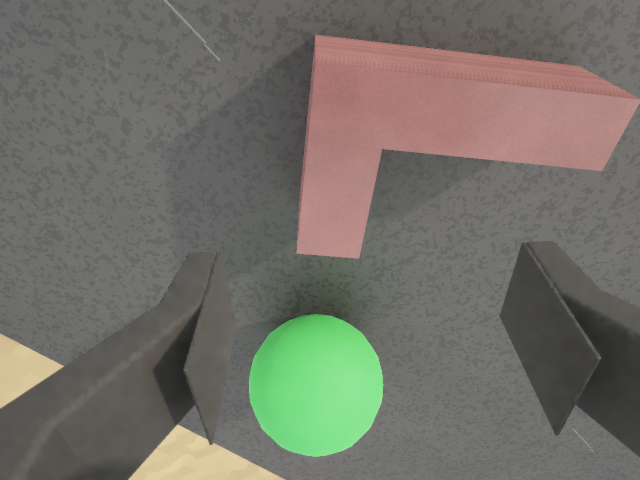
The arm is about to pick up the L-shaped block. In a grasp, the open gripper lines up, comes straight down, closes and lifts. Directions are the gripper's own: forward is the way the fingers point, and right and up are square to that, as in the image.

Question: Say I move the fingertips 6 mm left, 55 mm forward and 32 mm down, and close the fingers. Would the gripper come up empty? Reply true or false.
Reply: false

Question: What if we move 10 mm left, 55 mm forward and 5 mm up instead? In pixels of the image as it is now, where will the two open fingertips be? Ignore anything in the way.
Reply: (223, 165) and (422, 159)

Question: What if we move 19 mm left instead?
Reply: (148, 292) and (427, 284)

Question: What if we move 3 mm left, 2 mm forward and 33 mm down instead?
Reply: (238, 372) and (470, 365)

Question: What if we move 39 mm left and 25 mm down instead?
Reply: (96, 363) and (339, 356)

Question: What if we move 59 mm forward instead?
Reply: (256, 172) and (446, 165)

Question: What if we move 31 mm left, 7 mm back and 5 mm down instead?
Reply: (91, 331) and (376, 323)

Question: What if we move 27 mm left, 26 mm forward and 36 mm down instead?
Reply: (176, 319) and (372, 313)
